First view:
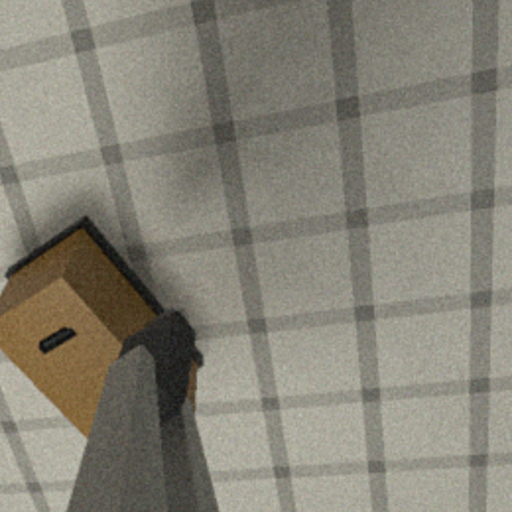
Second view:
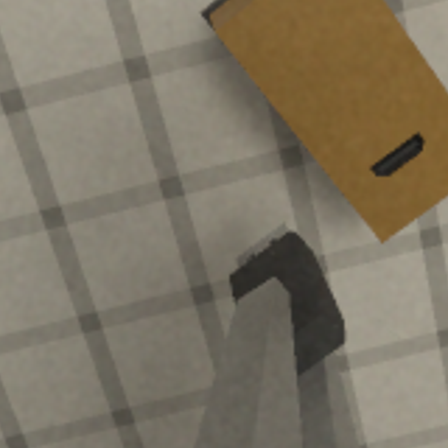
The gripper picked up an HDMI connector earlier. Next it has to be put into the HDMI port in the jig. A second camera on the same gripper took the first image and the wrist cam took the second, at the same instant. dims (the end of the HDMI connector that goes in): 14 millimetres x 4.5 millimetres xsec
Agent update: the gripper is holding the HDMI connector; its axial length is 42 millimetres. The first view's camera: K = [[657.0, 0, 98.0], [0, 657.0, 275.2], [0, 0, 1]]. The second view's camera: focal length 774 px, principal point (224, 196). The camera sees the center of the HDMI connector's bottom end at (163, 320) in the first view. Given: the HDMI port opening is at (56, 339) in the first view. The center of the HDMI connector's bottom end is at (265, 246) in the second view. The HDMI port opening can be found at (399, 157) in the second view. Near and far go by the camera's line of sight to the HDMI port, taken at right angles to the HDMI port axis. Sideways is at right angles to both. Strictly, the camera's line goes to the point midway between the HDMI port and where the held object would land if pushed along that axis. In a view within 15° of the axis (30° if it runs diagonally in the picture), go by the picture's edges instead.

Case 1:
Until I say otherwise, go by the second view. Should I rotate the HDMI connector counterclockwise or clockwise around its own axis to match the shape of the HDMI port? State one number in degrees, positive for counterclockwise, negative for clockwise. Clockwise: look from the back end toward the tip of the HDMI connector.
0
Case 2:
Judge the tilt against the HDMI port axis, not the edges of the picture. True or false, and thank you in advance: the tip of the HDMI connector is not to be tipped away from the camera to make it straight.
False
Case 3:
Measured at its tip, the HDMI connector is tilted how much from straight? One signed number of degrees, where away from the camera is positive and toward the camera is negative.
-5°
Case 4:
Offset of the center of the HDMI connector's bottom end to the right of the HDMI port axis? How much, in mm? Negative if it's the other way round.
-38.1
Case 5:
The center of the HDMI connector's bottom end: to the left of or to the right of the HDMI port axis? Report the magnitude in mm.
Left, 38.1 mm
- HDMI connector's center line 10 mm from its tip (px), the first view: (159, 339)
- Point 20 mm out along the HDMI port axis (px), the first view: (40, 380)
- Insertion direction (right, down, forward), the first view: [0.16, -0.49, 0.85]
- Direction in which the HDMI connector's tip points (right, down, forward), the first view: [0.21, -0.42, 0.88]
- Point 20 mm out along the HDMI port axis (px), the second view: (423, 183)
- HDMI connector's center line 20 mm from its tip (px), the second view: (279, 290)
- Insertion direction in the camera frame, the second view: [-0.06, -0.33, 0.94]
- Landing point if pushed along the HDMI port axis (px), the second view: (260, 228)
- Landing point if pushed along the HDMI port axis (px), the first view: (166, 299)
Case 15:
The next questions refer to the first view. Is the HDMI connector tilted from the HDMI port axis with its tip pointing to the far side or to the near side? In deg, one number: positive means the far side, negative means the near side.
+3
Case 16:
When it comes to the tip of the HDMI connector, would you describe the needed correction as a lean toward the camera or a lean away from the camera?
Toward
